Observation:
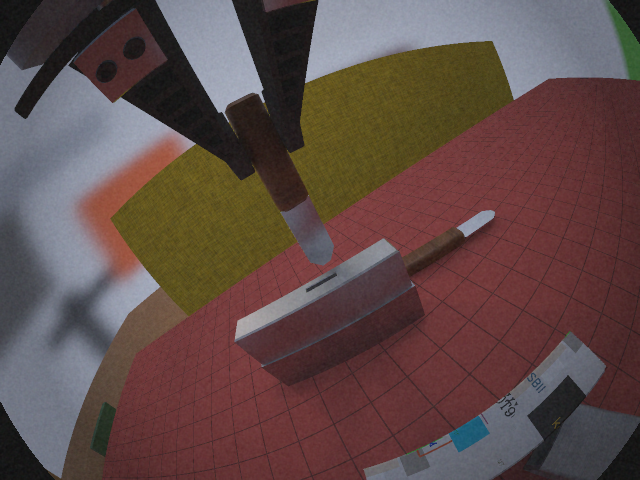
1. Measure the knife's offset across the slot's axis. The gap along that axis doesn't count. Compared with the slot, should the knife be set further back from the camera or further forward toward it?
Further forward
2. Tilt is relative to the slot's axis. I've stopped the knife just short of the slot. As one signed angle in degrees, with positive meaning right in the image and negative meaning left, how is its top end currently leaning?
2.3°
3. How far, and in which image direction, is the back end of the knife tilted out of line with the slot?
2.3° to the right
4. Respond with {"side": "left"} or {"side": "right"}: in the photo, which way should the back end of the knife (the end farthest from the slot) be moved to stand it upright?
{"side": "left"}
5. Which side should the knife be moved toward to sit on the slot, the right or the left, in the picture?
left
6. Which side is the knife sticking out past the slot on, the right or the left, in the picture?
right
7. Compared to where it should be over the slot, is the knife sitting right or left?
right
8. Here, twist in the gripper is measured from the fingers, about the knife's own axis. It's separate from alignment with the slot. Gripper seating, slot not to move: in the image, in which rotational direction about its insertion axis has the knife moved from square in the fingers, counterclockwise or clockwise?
Counterclockwise
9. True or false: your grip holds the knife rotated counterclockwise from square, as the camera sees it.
True
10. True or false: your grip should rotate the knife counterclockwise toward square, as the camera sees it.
False
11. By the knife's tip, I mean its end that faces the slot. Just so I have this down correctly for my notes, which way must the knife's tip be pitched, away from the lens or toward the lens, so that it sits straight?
Toward
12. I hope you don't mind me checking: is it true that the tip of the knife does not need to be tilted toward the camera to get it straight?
No
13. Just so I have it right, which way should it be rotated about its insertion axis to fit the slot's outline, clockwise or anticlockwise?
Clockwise
